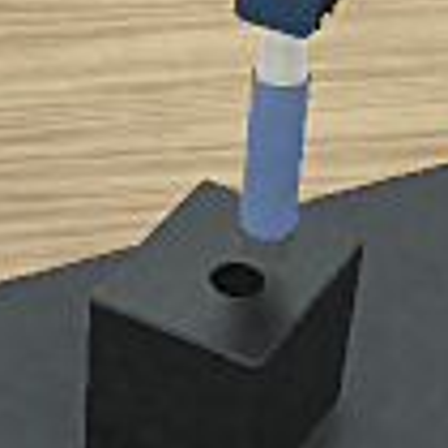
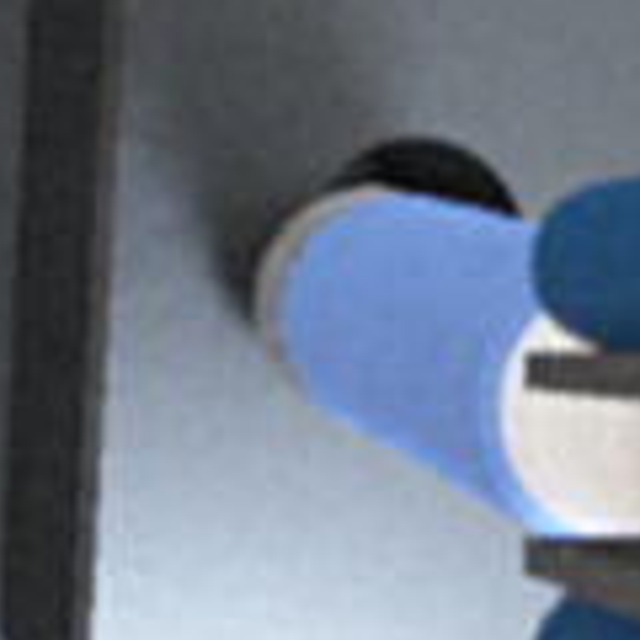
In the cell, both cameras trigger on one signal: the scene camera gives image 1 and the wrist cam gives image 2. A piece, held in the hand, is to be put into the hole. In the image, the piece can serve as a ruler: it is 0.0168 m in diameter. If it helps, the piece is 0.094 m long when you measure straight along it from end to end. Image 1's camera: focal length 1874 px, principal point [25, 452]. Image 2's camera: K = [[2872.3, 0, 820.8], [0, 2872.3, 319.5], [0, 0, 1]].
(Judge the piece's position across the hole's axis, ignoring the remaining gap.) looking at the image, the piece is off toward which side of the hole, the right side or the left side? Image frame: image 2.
the left side
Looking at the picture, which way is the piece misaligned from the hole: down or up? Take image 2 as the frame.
Down
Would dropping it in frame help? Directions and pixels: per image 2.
No
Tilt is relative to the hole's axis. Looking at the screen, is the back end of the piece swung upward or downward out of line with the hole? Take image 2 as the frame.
downward
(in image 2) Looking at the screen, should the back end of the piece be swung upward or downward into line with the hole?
upward
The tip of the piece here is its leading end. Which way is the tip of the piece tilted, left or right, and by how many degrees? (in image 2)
Left, 2.2 degrees
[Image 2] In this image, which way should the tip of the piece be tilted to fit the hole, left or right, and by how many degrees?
Right, 2.2 degrees
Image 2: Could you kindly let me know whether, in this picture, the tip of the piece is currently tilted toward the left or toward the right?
The tip is tilted toward the left.
